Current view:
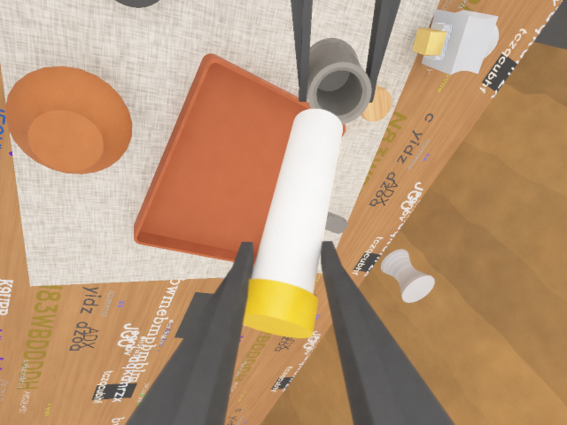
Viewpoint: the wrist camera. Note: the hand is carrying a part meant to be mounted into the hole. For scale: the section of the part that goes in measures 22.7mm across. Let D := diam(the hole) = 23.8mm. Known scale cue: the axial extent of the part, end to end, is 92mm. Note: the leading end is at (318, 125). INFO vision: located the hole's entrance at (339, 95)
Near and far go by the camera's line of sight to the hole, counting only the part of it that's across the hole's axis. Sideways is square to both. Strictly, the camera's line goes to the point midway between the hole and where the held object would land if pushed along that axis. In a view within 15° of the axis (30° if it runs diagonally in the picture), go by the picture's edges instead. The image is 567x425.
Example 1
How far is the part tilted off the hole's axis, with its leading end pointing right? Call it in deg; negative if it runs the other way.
21
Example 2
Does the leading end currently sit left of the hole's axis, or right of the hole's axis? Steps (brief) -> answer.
Leading end at (318, 125), hole at (339, 95)
Gap along the axis ≈ 28.7 mm
Pushed straight in, it lands at (313, 103)
Its miss has a component of 27.8 px left
Scale that way ≈ 1.97 px/mm
Offset = 27.8 / 1.97 = 14.1 mm
Answer: Left
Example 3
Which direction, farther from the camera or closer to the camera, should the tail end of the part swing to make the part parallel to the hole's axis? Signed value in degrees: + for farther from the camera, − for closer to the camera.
-18
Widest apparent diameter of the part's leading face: 45 px
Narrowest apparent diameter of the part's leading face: 31 px
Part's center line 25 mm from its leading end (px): (308, 169)
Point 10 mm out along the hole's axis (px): (342, 102)
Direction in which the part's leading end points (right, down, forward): [0.21, -0.85, 0.48]
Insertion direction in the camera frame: [-0.02, -0.61, 0.80]
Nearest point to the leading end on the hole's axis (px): (348, 117)
